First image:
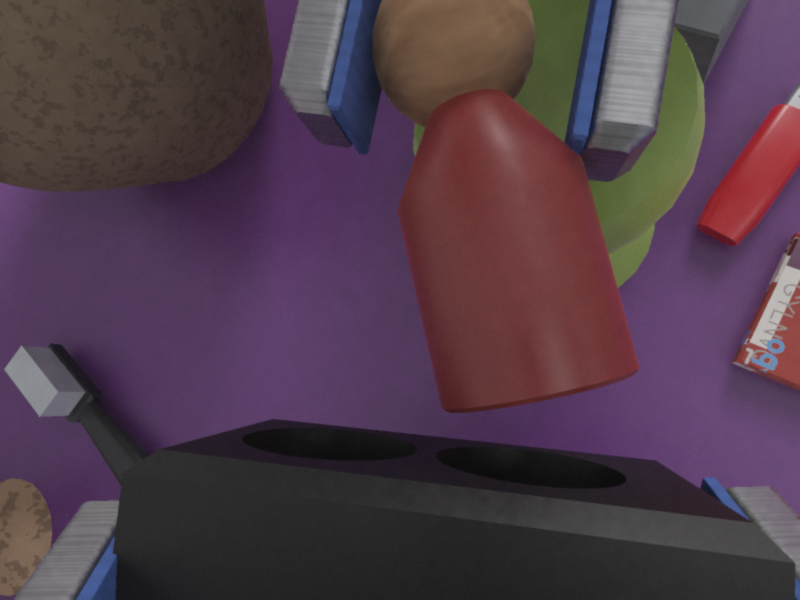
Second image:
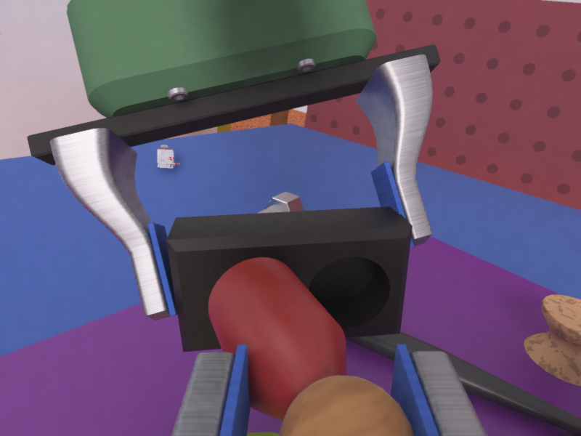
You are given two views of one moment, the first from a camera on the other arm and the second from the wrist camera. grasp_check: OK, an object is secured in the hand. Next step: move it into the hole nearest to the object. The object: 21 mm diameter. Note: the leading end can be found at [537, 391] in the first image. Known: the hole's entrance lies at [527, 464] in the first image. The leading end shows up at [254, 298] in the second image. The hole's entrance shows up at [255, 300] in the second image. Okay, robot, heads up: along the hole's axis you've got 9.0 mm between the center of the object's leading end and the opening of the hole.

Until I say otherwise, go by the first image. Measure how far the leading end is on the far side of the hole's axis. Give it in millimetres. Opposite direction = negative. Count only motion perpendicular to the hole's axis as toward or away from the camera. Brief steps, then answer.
The first image: leading end at [537, 391], hole at [527, 464]
The second image: leading end at [254, 298], hole at [255, 300]
Let g be the gap along the axis, d the offset away from the first image's camera, and s the offset to the right in the first image
s ≈ 0.7 mm
In the first image it looks 7.7 mm out along the axis: 0.98 g + 0.18 d = 7.7
In the second image it looks -0.4 mm out along the axis: 0.57 g + 0.82 d - 0.04 s = -0.4
Solving: g = 9.1 mm, d = -6.8 mm
=> -6.8
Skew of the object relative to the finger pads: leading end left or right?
Right
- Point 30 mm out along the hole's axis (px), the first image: [541, 216]
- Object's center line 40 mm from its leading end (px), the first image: [453, 52]
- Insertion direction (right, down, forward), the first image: [-0.08, 0.99, -0.10]
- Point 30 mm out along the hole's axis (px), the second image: [259, 395]
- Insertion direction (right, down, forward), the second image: [-0.11, -0.38, 0.92]
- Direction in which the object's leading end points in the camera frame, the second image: [-0.40, -0.33, 0.86]
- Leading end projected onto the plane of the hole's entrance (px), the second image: [253, 278]
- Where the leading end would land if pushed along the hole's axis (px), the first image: [532, 476]
